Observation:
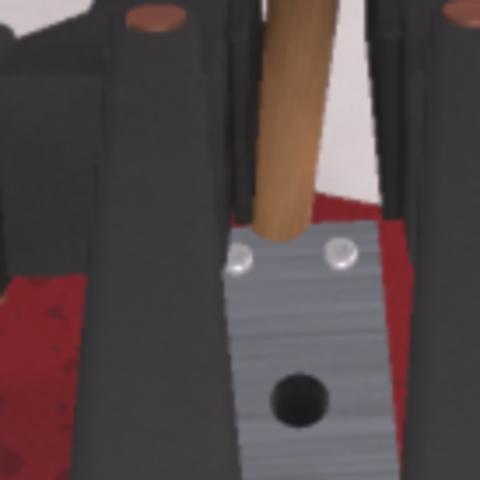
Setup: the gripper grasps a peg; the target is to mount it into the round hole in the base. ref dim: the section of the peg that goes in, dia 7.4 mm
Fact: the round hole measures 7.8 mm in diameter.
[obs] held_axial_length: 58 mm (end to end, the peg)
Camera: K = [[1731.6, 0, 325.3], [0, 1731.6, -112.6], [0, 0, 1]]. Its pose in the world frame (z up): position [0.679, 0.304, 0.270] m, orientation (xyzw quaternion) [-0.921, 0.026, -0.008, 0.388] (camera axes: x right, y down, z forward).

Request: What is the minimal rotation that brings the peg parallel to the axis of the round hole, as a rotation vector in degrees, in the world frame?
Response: [2, -6, 0]
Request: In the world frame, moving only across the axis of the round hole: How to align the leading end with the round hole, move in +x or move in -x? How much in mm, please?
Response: 1.8 mm +x
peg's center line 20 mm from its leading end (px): (291, 103)
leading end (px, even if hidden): (277, 218)
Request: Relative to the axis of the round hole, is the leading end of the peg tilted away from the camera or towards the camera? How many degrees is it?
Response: 2.3° towards
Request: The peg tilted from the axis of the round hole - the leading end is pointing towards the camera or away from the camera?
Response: towards
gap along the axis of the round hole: 37.4 mm
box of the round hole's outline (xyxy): [269, 373, 329, 428]
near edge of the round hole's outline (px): (300, 428)
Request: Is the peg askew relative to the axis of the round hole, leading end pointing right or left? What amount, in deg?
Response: 5.6° left
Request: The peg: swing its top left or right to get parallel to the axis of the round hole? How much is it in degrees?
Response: 5.6° left
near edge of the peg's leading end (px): (278, 240)
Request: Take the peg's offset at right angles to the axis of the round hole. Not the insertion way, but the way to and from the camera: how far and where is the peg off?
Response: 2.2 mm too far from the camera
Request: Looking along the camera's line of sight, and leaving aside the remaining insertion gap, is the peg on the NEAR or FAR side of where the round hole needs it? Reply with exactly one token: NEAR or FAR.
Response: FAR
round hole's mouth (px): (299, 400)
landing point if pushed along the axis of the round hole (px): (285, 385)
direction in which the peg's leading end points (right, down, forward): [-0.09, 0.74, 0.66]
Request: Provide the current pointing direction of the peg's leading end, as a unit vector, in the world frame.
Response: [-0.10, -0.04, -0.99]
